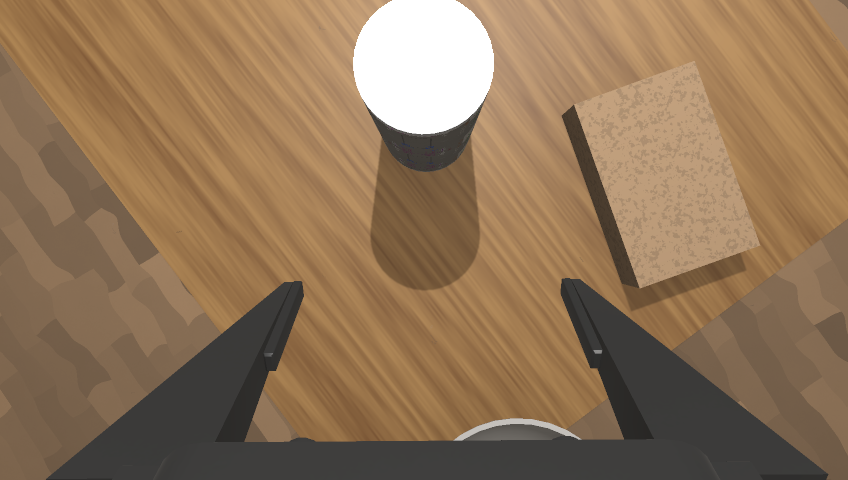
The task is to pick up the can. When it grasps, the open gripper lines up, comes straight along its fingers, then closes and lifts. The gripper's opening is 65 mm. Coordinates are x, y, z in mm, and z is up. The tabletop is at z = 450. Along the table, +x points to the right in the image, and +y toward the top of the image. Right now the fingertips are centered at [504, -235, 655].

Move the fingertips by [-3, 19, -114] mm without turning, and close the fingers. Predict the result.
The fingers miss it, and close on air.

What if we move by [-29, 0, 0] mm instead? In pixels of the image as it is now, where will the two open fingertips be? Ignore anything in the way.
[188, 287] and [444, 285]

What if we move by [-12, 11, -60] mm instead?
[306, 242] and [487, 240]

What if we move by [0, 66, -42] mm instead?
[331, 72] and [531, 69]

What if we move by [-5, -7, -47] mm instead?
[320, 296] and [514, 294]

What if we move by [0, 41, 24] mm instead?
[277, 103] and [586, 98]

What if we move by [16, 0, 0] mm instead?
[365, 288] and [623, 285]

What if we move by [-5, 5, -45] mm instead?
[318, 260] and [514, 258]
